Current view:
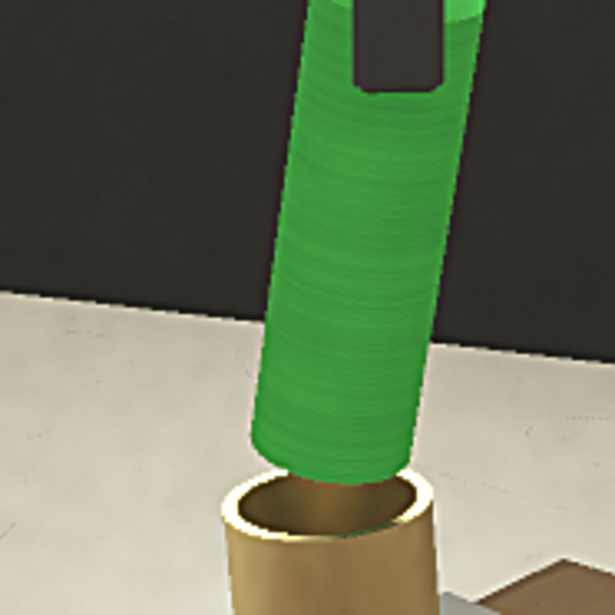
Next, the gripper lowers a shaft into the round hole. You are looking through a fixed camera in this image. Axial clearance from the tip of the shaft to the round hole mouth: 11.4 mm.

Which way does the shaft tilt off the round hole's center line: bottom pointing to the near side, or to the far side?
far side
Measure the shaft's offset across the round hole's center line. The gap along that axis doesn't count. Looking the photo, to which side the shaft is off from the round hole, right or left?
Right
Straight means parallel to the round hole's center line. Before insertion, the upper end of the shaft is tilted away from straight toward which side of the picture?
Right
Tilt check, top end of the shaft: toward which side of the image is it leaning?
Right
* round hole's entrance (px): (327, 500)
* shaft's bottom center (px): (330, 445)
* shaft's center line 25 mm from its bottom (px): (348, 328)
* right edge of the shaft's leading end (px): (410, 453)
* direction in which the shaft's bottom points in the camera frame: [-0.14, 0.87, 0.48]
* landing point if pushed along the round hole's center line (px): (335, 499)
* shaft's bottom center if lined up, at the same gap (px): (322, 445)
